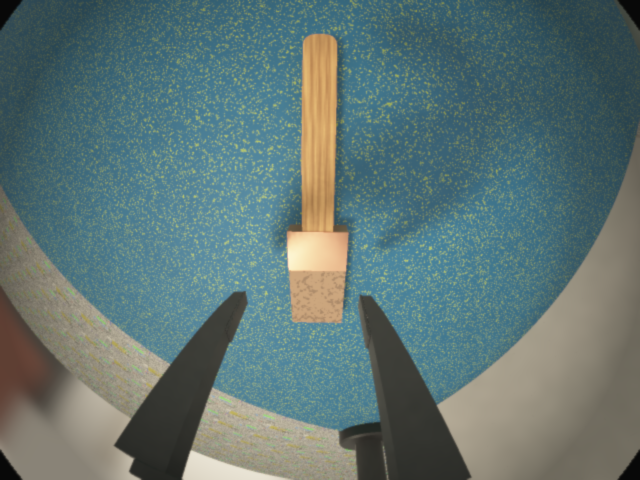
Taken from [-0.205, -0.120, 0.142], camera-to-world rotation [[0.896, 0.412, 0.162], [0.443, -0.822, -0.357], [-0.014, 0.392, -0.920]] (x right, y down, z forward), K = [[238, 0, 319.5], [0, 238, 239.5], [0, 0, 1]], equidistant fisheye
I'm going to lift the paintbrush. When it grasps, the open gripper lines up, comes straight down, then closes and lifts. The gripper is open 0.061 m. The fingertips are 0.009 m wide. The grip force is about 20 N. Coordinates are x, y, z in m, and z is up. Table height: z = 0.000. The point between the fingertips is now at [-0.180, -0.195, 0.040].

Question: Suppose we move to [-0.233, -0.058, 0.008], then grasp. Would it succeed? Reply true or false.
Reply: false

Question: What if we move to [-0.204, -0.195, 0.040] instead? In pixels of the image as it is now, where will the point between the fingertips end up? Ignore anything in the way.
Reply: [260, 282]

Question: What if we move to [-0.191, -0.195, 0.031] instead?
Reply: [284, 282]
